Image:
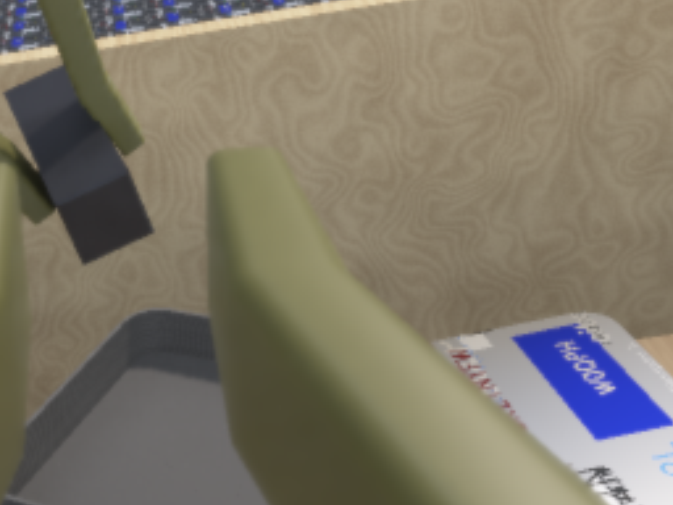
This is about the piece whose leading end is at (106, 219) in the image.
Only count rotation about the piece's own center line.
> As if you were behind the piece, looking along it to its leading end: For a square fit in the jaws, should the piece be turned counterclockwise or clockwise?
Clockwise
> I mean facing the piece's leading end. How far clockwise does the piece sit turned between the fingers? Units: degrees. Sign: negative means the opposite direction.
16
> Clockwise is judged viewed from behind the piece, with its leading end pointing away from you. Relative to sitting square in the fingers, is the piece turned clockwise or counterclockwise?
Counterclockwise
